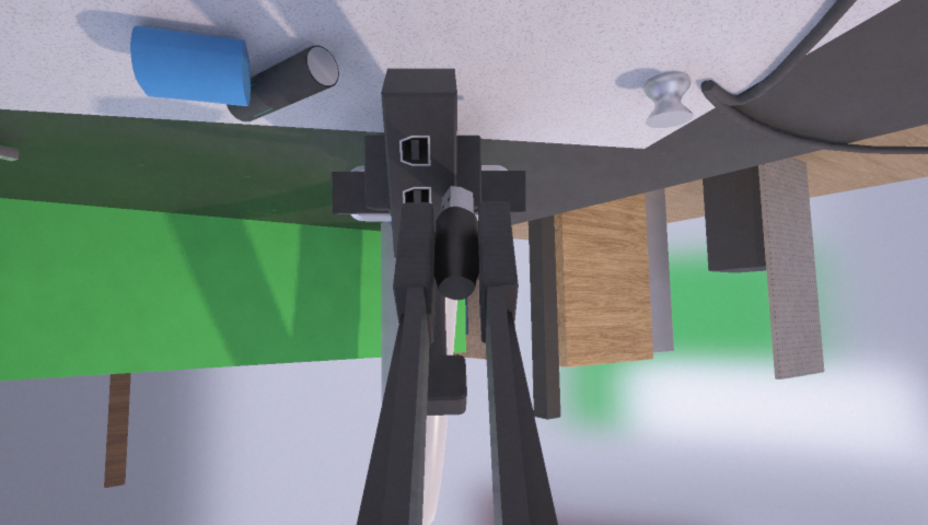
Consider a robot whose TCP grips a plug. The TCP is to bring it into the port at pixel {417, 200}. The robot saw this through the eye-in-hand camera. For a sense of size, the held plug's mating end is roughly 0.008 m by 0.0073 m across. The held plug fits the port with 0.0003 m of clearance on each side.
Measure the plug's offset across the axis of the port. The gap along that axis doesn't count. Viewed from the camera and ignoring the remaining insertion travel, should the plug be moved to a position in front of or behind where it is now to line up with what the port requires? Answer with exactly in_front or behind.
behind
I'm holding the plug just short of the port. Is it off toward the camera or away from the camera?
It's off toward the camera.
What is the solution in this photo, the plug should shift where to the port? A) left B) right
A
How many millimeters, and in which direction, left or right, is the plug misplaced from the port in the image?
12.4 mm, right
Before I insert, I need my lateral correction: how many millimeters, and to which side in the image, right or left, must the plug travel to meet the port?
12.4 mm, left
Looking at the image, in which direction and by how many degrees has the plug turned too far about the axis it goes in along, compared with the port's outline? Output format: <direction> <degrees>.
clockwise 30
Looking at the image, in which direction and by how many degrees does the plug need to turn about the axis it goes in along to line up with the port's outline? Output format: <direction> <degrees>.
counterclockwise 30
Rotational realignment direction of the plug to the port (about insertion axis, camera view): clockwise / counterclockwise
counterclockwise
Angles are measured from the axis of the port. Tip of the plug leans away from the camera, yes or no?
No
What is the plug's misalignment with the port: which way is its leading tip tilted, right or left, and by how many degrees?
Right, 2 degrees
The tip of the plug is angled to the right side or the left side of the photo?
It is angled to the right side.
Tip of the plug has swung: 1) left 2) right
2
